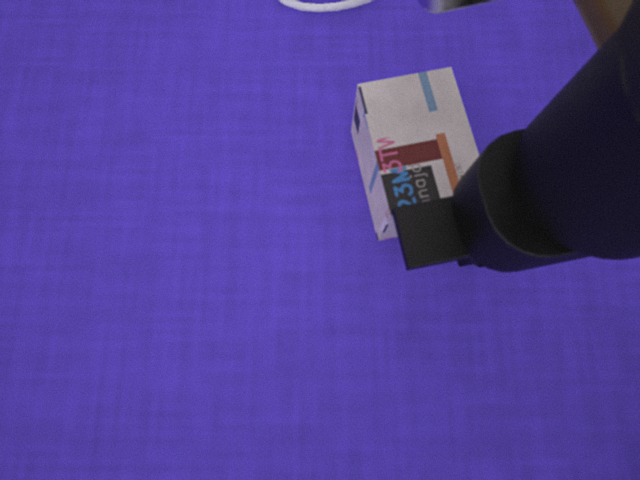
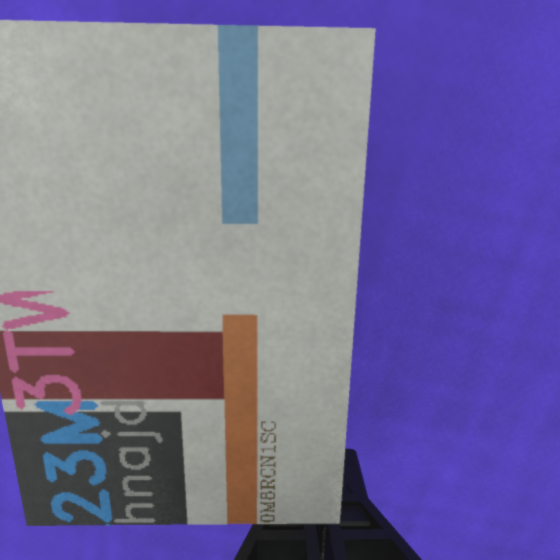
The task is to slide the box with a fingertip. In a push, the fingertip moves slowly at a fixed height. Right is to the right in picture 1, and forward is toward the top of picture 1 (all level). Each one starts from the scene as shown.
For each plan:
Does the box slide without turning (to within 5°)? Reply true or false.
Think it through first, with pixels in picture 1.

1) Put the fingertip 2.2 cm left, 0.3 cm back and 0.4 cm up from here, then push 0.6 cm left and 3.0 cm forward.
Center of mass: (412, 159)
Path: (431, 257) to (415, 197)
Looking along the push, its line passes 0.1 cm left of the center of mass.
That leaves almost no lever to turn it.
Answer: true

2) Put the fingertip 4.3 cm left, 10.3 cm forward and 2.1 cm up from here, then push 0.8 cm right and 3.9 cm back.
Center of mass: (412, 159)
Path: (386, 40) to (406, 111)
The line of the push goes through the center of mass.
That leaves almost no lever to turn it.
Answer: true
